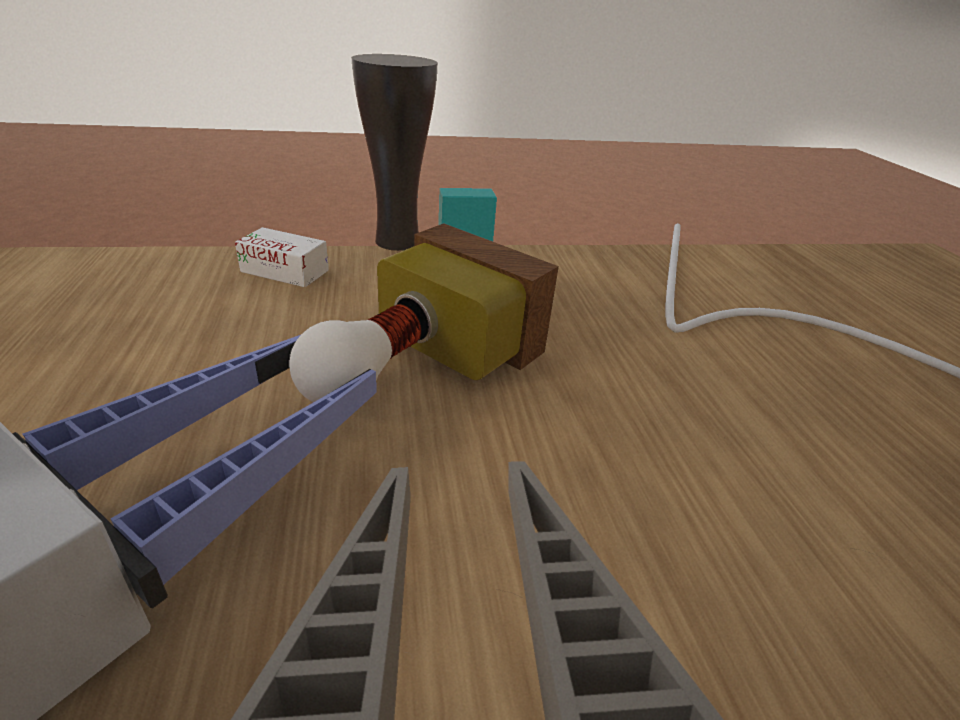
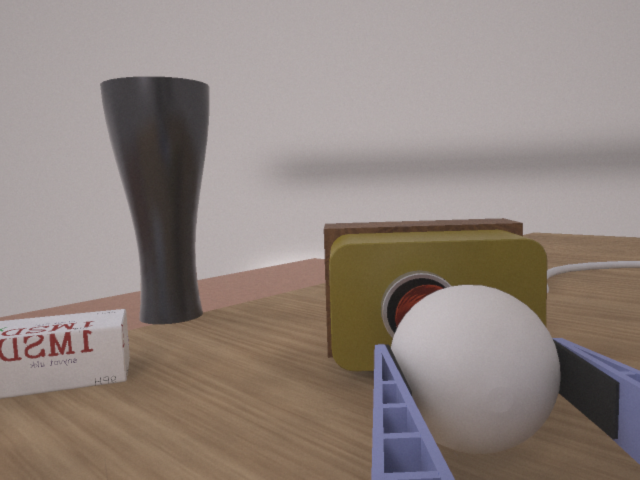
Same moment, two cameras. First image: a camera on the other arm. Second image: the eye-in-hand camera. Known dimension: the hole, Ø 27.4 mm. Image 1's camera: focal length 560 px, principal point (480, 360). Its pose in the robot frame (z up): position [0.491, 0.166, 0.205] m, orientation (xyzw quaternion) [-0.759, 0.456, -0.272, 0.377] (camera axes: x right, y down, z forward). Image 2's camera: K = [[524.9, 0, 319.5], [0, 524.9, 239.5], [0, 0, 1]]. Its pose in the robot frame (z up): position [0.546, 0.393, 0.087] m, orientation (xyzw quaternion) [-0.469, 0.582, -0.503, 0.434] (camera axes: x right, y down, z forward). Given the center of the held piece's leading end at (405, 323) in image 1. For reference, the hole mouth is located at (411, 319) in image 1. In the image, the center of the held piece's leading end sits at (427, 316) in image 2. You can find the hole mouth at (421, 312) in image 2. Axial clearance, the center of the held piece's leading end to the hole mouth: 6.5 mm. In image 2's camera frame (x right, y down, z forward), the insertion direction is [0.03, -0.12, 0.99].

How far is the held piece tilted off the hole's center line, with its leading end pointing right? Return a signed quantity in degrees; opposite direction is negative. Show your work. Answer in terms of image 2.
Leading end at (427, 316)
50 mm back along its center line: (466, 360)
If it were straight, that would be at (457, 361)
The difference has a component of 9.2 px right
At about 3.5 px/mm, that's 9.2 / 3.5 = 2.6 mm
Its back end leans asin(2.6 / 50) = 3° that way, so its leading end points left
=> -3
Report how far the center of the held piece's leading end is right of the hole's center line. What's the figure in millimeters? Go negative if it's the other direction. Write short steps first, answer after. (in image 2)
Leading end at (427, 316), hole at (421, 312)
Gap along the axis ≈ 6.5 mm
Pushed straight in, it lands at (424, 312)
Its miss has a component of 3.1 px right
Scale that way ≈ 2.55 px/mm
Offset = 3.1 / 2.55 = 1.2 mm
=> 1.2
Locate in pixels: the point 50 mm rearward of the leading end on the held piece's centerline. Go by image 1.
(342, 360)
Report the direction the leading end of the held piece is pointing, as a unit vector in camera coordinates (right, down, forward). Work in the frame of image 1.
[0.58, -0.43, 0.70]
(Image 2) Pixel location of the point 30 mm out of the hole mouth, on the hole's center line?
(435, 334)
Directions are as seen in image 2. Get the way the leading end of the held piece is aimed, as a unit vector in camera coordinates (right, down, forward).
[-0.02, -0.11, 0.99]
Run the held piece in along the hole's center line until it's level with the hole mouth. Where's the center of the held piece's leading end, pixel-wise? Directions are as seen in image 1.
(413, 319)
